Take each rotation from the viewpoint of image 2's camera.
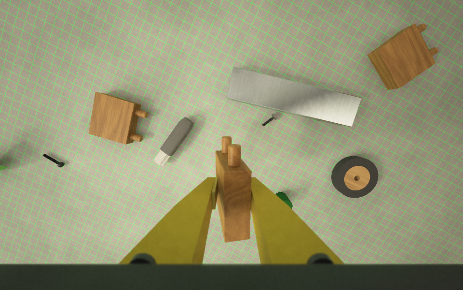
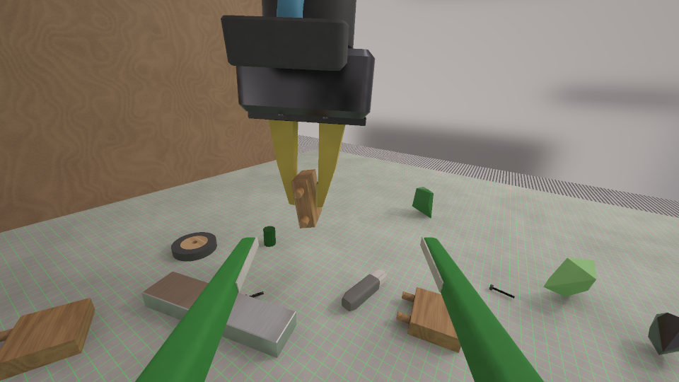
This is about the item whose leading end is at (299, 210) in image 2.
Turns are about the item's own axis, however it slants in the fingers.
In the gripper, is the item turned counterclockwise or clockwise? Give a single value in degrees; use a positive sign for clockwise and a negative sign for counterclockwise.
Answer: -11
